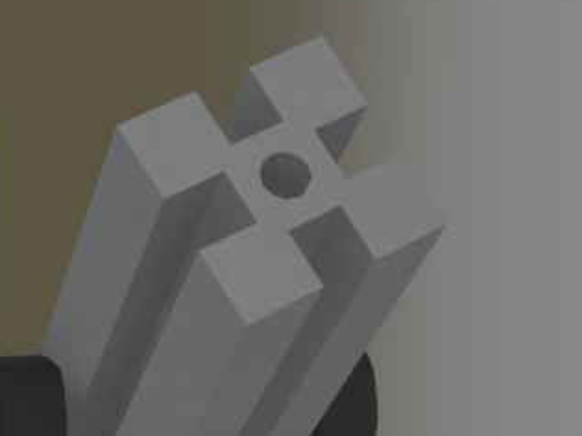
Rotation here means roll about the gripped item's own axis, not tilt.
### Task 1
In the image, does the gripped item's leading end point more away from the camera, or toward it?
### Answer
Toward
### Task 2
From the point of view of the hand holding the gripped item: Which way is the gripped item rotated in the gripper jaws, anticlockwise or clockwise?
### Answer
Clockwise
